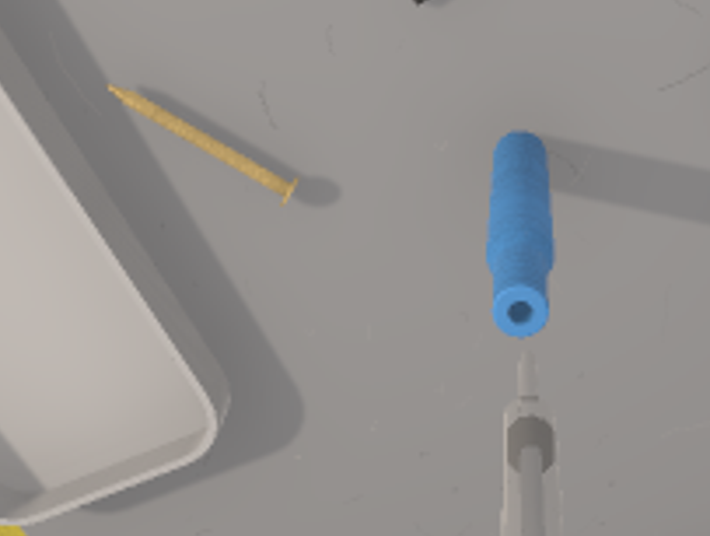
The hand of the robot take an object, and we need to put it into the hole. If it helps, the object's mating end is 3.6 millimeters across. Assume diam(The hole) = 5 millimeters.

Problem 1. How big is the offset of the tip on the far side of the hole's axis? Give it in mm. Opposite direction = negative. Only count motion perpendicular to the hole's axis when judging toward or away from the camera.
8.6
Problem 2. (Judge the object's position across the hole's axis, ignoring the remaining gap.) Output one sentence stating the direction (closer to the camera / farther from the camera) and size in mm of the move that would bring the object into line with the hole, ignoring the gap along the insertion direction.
Move it 8.6 mm closer to the camera.
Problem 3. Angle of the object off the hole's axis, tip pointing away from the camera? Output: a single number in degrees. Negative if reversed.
-0.1
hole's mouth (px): (520, 312)
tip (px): (527, 356)
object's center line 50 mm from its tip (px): (532, 508)
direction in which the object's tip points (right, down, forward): [-0.02, -0.48, 0.88]
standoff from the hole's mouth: 1.9 mm
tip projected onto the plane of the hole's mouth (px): (527, 352)
